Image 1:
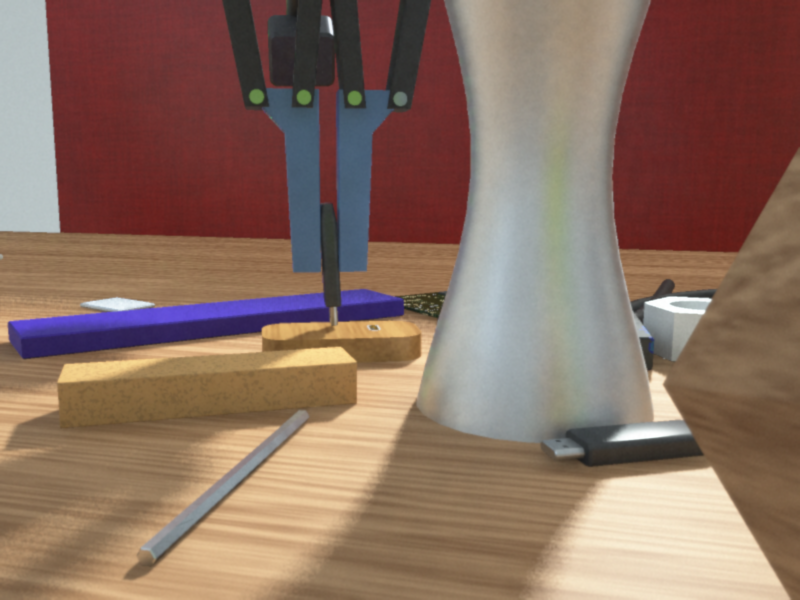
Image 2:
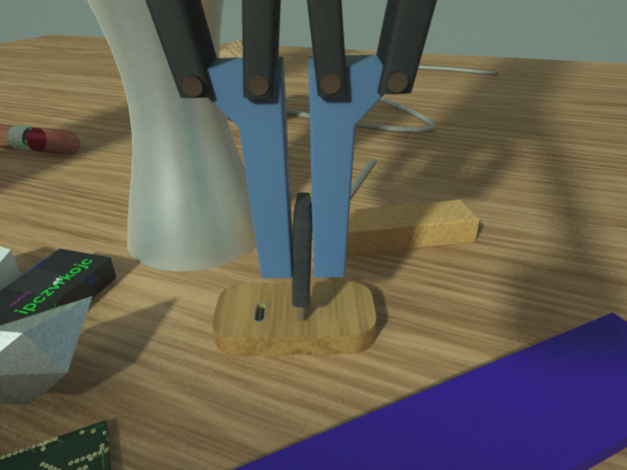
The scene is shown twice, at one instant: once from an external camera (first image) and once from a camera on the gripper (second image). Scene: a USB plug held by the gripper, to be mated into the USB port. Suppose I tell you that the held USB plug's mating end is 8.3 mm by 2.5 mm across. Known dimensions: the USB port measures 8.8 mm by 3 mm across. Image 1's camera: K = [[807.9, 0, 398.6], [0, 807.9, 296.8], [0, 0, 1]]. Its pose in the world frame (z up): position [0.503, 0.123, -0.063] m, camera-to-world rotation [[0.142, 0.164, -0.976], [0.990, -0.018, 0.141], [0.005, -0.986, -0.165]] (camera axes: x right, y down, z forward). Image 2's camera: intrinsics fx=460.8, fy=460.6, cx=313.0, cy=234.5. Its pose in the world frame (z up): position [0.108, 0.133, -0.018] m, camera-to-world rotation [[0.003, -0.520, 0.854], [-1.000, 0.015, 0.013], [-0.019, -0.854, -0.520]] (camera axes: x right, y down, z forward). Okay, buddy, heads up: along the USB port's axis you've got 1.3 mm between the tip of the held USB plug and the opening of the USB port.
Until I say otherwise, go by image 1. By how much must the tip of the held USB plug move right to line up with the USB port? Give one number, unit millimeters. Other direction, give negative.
13.9
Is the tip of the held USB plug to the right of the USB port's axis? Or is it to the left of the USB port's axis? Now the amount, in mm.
left, 13.9 mm
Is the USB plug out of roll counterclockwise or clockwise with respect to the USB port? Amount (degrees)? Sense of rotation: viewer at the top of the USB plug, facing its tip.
clockwise, 0.7°
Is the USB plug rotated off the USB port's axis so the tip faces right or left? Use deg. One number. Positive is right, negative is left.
2.9
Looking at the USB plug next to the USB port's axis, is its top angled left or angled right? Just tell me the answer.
left
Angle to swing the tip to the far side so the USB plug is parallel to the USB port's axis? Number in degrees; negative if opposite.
-0.8
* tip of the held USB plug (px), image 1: (333, 323)
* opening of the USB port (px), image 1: (373, 327)
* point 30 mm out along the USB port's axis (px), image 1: (373, 242)
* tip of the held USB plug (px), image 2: (300, 313)
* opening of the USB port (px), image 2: (260, 312)
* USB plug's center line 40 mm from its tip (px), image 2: (303, 205)
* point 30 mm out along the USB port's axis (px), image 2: (252, 236)
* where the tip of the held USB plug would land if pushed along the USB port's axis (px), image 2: (300, 316)
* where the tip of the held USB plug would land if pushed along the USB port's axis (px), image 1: (333, 327)
